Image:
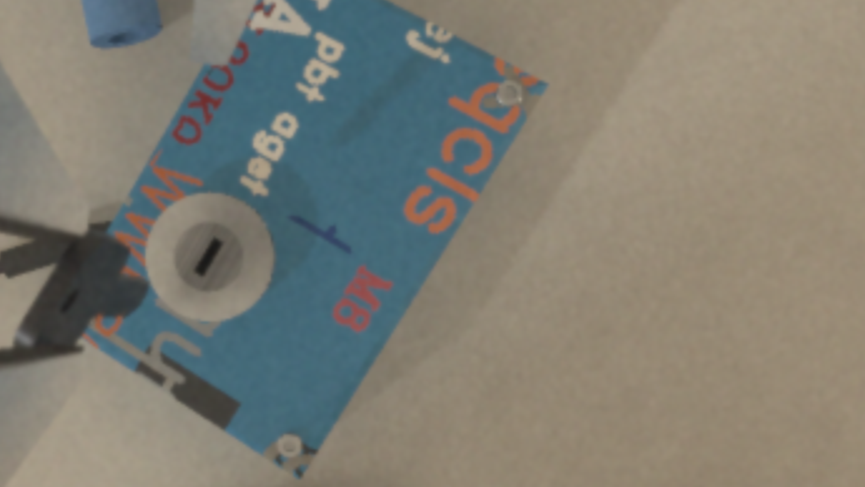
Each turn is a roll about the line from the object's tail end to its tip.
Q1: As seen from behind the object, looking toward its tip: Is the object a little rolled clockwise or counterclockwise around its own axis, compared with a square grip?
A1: clockwise
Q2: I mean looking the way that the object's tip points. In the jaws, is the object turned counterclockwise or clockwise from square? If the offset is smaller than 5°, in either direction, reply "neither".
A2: clockwise
